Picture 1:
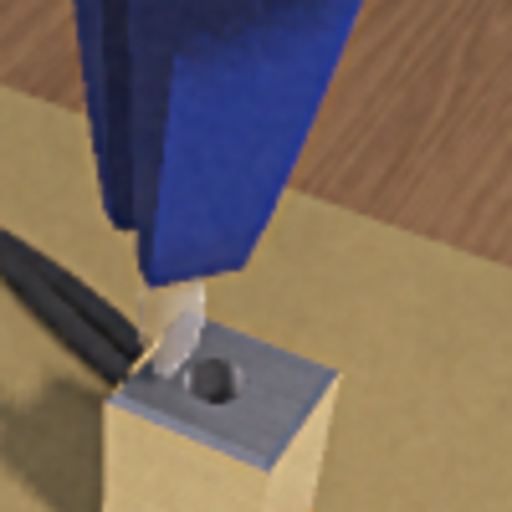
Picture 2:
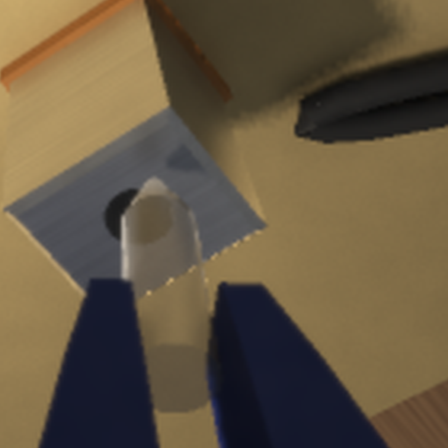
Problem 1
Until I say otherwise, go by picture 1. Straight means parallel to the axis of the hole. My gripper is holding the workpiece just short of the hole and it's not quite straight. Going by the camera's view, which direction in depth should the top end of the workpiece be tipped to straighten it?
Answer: Away from the camera

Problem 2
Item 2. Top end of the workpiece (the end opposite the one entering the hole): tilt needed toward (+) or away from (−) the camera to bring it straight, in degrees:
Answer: -3°

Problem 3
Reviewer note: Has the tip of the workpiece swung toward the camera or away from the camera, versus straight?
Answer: The tip has swung 3° away from the camera.

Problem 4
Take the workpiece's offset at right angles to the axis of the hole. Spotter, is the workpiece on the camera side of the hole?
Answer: Yes

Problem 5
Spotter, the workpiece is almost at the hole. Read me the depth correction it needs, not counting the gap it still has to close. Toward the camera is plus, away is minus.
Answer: -3.0 mm

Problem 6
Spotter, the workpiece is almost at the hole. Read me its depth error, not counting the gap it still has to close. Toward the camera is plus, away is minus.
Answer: +3.0 mm

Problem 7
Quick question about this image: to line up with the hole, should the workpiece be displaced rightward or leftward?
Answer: It should be displaced rightward.

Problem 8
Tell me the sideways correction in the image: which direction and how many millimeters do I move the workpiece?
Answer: Right, 9.0 mm

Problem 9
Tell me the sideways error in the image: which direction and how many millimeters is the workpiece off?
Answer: Left, 9.0 mm
